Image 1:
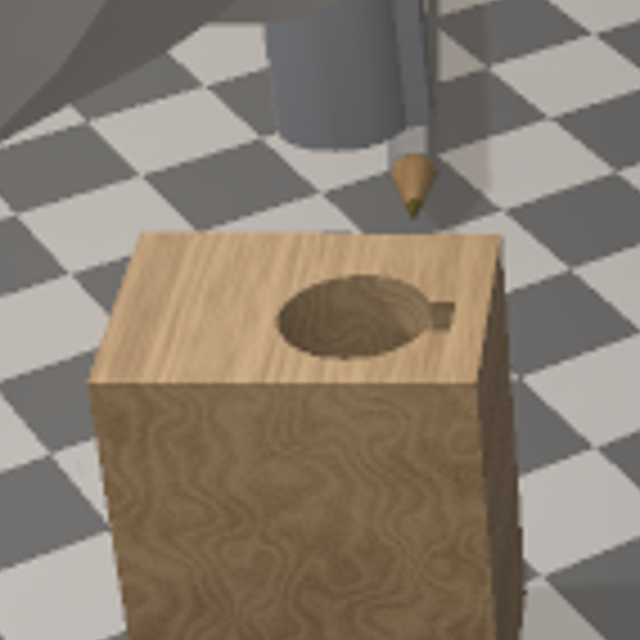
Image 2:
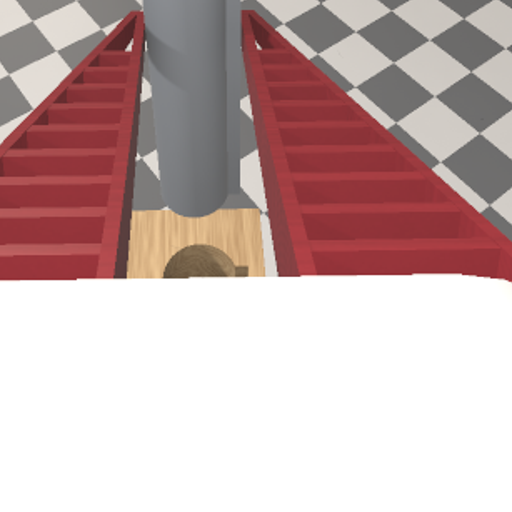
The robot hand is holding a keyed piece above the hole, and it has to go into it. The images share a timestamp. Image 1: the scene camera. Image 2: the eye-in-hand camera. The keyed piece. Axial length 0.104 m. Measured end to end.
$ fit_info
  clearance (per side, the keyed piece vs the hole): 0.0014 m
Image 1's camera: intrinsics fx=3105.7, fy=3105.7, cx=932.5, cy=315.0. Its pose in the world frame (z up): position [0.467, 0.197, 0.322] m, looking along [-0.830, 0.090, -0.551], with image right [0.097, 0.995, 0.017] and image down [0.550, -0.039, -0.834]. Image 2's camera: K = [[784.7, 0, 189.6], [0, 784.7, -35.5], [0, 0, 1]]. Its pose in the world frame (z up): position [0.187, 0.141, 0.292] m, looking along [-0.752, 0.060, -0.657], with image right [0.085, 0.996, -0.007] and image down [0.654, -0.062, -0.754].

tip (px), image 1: x=344, y=121
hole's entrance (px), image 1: x=355, y=316
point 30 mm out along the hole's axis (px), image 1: x=337, y=144
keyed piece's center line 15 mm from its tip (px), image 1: x=333, y=30
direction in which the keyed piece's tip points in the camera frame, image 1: [0.01, 0.86, 0.51]
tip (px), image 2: x=194, y=188
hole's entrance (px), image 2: x=200, y=279
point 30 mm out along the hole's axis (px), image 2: x=200, y=226
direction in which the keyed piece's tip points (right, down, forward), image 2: [0.04, 0.79, 0.62]
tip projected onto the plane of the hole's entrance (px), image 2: x=194, y=232
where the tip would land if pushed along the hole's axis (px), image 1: x=358, y=261

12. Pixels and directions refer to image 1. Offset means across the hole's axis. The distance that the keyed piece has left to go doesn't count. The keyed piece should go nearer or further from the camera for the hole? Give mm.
Nearer, 15.4 mm.

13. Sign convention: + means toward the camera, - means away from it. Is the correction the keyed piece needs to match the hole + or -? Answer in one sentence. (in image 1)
The correction is +.

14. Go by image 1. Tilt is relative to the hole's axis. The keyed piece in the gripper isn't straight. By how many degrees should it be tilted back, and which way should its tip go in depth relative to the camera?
3°, tip away from the camera

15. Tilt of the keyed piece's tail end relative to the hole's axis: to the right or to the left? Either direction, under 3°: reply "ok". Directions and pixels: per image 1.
ok
